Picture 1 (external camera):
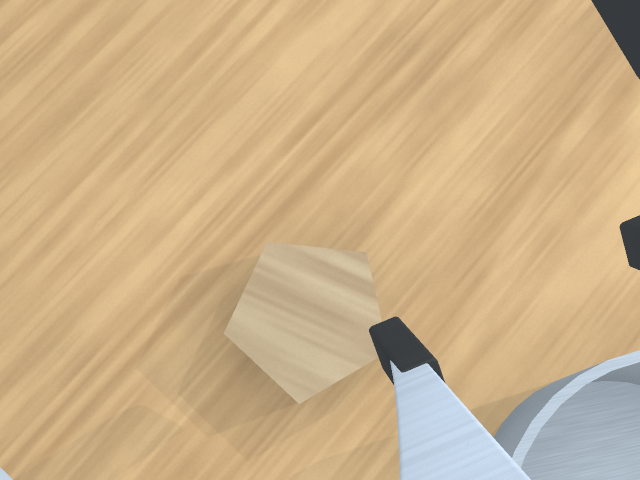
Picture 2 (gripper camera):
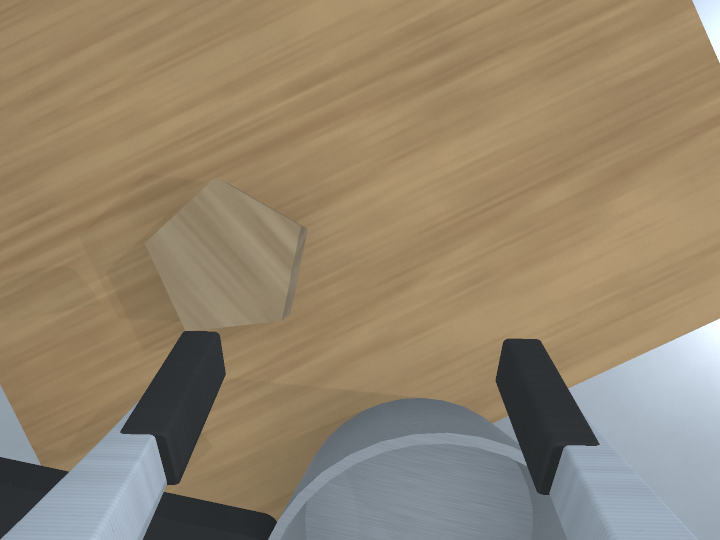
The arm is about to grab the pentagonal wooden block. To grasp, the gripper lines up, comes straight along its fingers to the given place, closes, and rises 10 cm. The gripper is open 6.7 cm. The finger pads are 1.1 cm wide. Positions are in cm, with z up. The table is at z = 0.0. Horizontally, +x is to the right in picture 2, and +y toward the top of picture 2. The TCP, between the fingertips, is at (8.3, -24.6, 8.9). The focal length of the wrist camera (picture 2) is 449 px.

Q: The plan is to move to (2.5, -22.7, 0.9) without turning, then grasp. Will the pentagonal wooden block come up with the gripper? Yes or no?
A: Yes
